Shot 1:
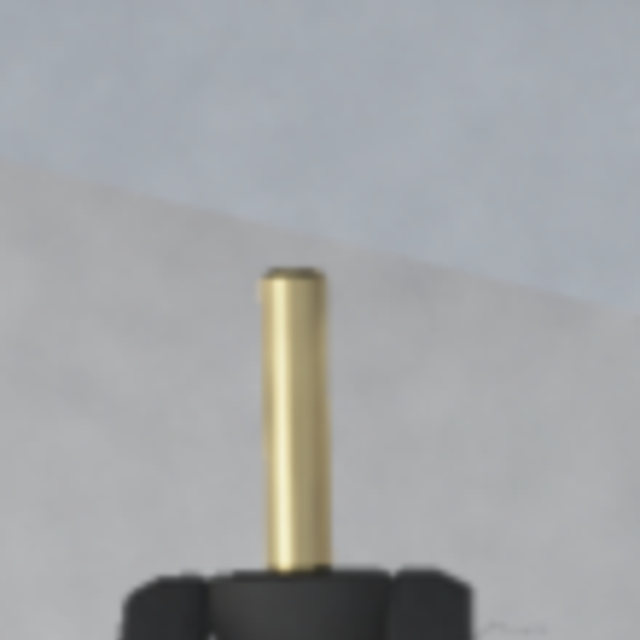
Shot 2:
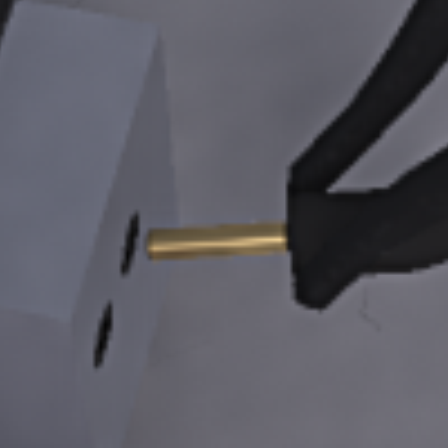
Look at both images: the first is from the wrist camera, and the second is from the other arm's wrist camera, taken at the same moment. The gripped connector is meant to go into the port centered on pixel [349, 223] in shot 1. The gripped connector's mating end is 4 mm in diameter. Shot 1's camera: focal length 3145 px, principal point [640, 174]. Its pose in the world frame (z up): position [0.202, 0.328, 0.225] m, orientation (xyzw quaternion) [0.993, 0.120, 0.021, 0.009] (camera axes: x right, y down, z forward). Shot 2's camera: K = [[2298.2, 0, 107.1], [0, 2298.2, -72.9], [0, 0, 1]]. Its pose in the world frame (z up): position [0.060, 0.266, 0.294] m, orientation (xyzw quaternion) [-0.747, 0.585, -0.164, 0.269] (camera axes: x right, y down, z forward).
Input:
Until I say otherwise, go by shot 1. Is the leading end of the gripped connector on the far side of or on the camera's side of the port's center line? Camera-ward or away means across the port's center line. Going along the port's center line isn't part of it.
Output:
camera's side
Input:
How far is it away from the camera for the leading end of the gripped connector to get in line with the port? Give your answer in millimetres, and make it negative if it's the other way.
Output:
+5
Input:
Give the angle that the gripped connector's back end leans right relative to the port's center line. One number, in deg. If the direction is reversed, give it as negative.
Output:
+15
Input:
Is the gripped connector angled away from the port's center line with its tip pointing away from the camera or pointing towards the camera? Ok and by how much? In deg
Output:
5° away
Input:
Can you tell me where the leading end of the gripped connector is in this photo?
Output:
[293, 268]
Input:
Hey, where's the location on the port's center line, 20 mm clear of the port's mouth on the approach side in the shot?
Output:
[271, 542]
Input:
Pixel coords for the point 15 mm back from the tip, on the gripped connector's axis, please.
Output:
[298, 522]
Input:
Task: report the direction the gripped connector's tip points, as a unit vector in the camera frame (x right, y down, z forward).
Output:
[-0.02, -1.00, 0.04]
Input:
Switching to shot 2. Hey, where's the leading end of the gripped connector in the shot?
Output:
[147, 245]
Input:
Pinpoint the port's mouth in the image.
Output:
[130, 244]
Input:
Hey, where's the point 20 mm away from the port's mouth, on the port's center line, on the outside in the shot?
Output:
[283, 275]
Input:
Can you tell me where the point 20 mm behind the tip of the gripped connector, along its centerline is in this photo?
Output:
[306, 235]
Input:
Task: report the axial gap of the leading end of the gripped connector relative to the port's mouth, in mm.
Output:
3
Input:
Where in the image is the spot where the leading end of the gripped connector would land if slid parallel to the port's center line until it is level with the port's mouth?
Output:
[123, 240]
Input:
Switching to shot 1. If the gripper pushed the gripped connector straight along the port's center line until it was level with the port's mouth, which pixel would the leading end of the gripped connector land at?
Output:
[306, 217]
